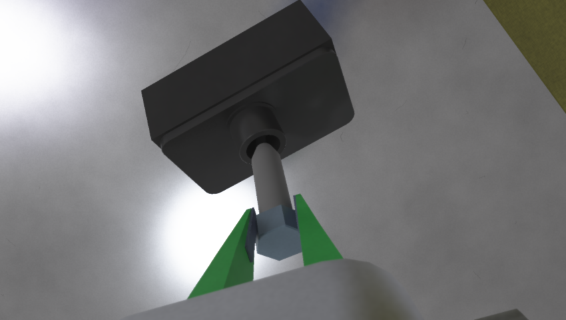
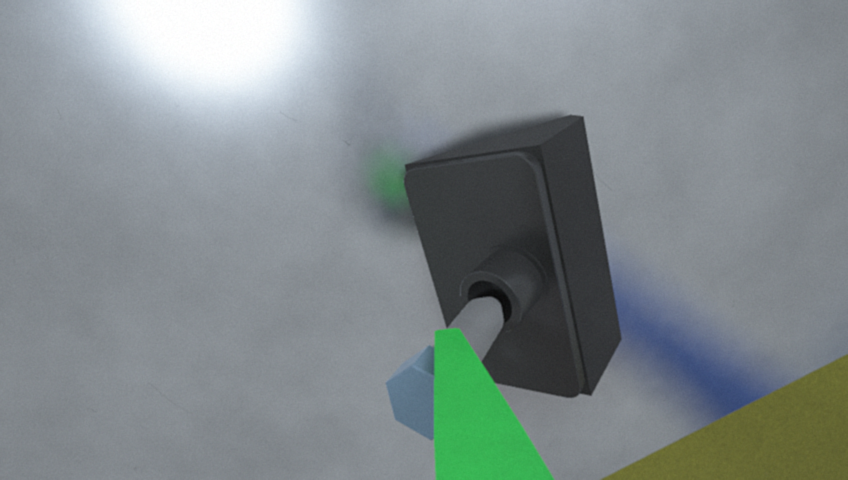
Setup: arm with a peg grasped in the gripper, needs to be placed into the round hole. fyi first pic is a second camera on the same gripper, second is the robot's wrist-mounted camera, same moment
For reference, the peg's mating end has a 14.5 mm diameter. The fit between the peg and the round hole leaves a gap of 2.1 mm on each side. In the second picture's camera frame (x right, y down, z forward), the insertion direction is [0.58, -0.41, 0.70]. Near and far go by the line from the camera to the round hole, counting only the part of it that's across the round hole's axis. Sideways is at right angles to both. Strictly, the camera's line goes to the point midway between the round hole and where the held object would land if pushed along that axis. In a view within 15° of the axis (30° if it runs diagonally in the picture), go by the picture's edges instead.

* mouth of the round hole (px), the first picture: (263, 147)
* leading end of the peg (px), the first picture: (264, 149)
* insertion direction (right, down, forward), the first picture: [-0.34, -0.72, 0.61]
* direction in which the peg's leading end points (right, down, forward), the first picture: [-0.14, -0.63, 0.77]
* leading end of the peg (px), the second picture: (490, 307)
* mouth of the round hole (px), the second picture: (489, 302)
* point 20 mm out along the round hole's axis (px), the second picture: (460, 332)
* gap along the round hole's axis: 2.8 mm
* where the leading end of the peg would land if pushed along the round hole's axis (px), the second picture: (493, 303)
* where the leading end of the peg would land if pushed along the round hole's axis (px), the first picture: (262, 145)

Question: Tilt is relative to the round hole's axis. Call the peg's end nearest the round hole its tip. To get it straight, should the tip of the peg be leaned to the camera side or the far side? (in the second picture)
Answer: Lean it 15° to the camera side.

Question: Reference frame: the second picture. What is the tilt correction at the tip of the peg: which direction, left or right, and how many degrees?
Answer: Right, 4°

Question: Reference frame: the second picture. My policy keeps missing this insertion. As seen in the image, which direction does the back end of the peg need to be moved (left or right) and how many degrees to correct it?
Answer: Left, 4 degrees

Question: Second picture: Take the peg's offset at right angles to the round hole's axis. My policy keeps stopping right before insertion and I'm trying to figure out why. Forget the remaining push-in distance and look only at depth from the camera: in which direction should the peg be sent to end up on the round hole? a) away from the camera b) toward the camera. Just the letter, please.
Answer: a

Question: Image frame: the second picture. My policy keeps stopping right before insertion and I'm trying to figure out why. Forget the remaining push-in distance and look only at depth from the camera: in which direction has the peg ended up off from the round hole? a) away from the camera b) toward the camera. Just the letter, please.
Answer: b

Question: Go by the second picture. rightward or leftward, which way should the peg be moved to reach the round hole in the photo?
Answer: leftward

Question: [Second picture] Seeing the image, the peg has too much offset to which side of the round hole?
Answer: The right

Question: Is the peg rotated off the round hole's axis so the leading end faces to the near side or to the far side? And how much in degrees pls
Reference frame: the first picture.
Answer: 13° to the far side

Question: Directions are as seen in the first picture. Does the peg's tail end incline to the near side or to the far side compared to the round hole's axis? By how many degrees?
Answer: 13° to the near side
